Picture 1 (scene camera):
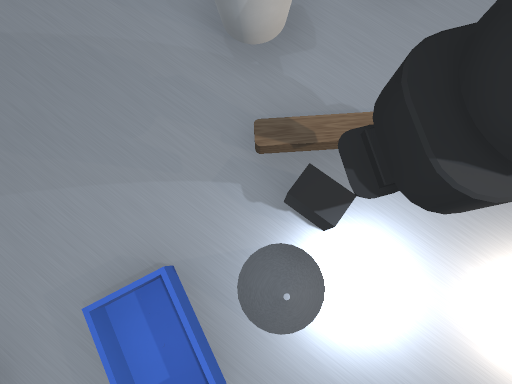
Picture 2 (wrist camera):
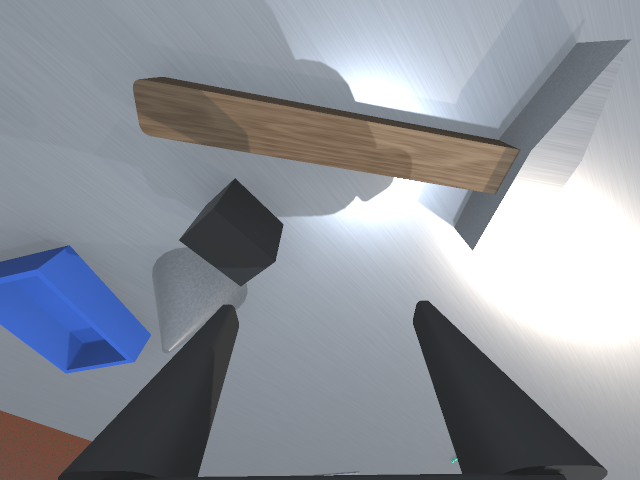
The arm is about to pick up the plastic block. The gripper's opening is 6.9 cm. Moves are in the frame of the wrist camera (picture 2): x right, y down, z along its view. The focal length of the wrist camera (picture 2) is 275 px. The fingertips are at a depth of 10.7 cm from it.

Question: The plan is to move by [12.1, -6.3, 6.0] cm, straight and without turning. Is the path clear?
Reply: No.

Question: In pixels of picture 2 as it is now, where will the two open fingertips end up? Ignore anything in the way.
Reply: [466, 184] and [581, 181]
